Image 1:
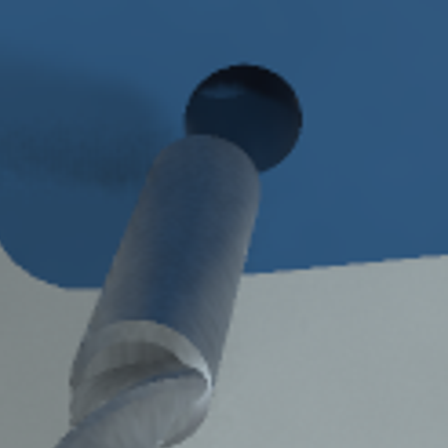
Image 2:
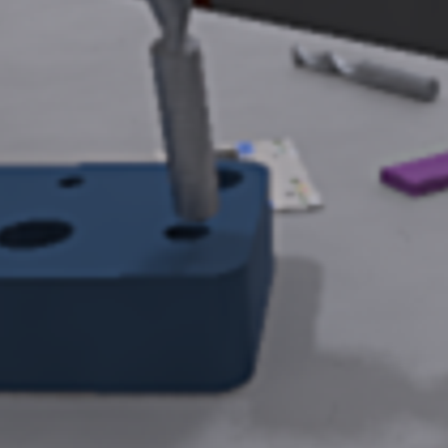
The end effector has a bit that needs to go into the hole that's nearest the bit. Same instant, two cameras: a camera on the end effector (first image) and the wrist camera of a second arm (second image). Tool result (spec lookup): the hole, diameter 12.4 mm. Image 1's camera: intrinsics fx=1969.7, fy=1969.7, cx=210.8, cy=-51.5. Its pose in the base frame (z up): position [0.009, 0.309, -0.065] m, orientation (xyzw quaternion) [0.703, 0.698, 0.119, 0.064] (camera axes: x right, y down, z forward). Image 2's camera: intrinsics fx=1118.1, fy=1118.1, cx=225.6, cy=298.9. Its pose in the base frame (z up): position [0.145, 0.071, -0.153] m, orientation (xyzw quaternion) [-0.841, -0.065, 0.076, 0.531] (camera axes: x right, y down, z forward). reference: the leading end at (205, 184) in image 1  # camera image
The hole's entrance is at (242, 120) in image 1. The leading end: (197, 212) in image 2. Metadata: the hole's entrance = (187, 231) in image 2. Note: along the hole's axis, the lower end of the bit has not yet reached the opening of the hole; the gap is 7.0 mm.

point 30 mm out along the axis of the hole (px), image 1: (274, 235)
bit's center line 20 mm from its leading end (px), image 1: (179, 265)
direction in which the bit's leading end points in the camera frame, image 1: [0.11, -0.25, 0.96]
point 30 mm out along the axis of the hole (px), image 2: (177, 116)
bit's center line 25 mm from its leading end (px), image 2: (185, 121)
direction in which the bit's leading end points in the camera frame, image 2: [0.10, 0.81, 0.58]
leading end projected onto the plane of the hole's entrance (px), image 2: (199, 238)
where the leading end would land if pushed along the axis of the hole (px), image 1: (200, 159)
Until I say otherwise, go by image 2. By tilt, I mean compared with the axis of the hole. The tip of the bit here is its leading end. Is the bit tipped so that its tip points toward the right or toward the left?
Its tip points toward the right.
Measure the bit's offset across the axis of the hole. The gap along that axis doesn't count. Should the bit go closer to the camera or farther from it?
Farther
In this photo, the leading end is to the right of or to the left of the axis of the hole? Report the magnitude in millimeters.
2.9 mm right
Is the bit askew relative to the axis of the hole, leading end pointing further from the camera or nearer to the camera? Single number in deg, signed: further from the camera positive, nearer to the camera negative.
11
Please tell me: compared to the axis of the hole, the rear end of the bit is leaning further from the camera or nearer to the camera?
nearer
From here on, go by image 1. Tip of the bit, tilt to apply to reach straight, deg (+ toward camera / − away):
3°
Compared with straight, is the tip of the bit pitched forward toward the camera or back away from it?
The tip is pitched back away from the camera.
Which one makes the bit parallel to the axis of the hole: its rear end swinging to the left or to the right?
right
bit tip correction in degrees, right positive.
-11
